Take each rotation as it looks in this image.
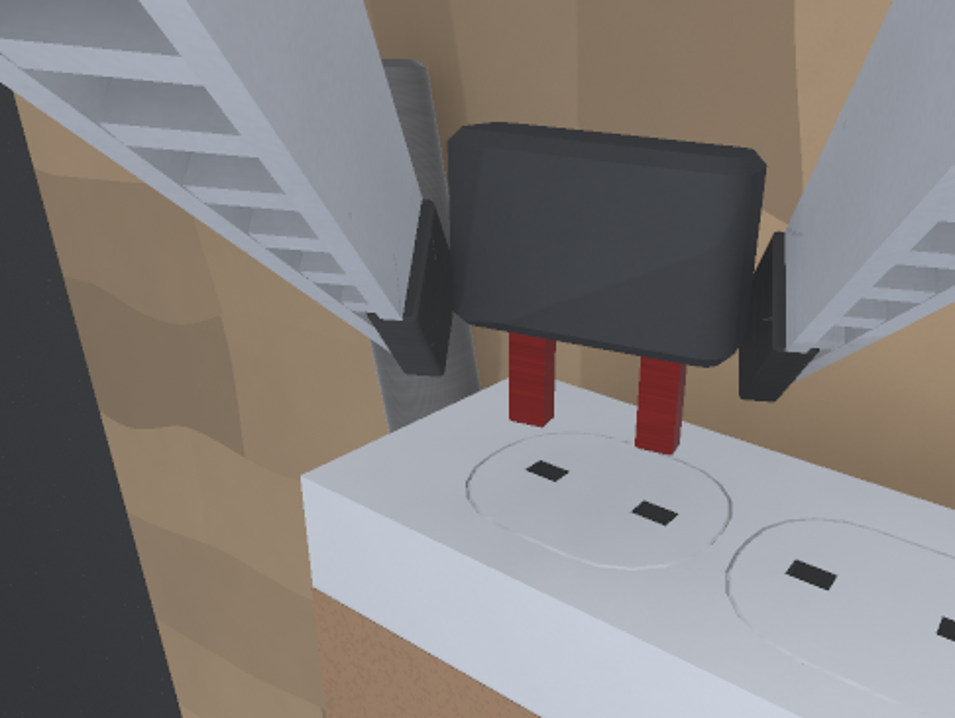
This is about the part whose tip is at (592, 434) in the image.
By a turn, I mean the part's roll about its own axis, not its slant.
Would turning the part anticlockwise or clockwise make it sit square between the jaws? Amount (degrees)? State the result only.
anticlockwise, 20 deg
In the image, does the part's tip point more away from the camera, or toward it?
away
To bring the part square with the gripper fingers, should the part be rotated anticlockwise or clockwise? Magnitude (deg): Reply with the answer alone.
anticlockwise, 20 deg
